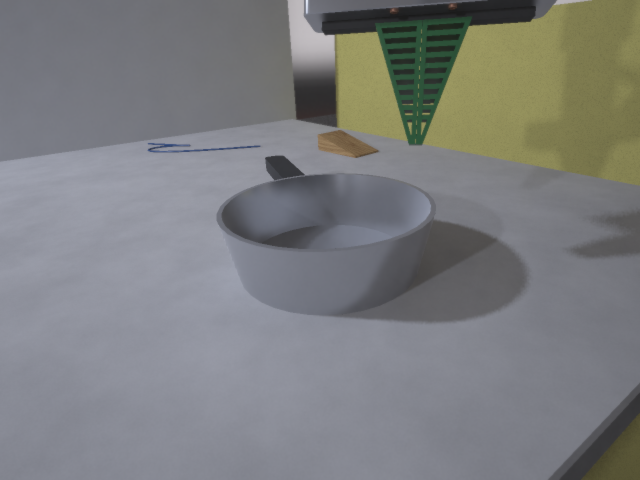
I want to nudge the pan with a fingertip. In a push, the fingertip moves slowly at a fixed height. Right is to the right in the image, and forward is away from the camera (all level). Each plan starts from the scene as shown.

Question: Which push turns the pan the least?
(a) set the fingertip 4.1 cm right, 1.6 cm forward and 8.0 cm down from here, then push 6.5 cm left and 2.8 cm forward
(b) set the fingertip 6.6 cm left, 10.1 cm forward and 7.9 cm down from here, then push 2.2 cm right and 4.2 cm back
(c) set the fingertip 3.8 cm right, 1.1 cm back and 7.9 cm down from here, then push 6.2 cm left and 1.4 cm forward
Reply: (c)
